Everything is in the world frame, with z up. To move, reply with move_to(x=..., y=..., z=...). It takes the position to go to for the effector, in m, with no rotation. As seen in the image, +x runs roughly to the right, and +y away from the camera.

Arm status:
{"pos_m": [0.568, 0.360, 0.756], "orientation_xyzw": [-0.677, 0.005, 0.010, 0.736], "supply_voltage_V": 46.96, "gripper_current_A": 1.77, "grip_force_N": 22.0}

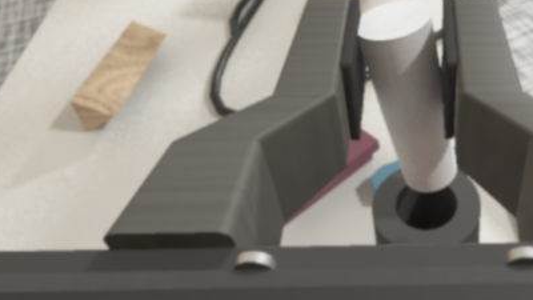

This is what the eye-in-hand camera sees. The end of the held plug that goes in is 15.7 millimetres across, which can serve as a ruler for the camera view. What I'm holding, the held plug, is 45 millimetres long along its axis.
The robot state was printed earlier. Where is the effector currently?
[0.568, 0.360, 0.756]
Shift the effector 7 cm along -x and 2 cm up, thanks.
move_to(x=0.498, y=0.360, z=0.776)
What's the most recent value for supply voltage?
46.96 V
